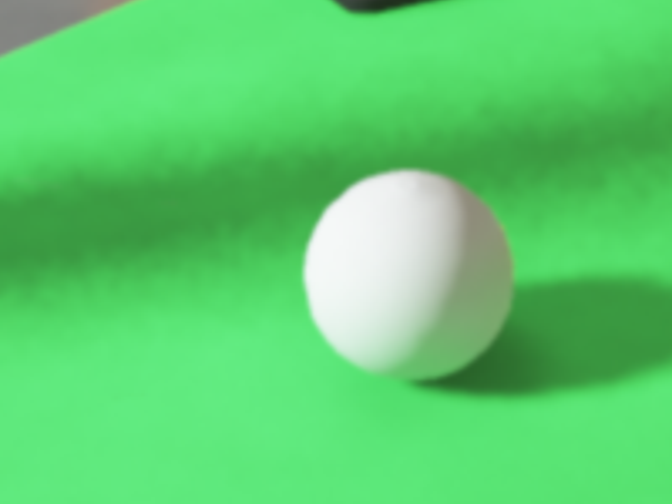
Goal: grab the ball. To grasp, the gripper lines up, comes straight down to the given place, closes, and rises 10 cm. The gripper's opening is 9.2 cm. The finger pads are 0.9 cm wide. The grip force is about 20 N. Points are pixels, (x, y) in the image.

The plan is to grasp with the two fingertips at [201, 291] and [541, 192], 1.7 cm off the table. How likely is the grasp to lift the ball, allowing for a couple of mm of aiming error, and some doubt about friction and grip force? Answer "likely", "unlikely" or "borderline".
unlikely
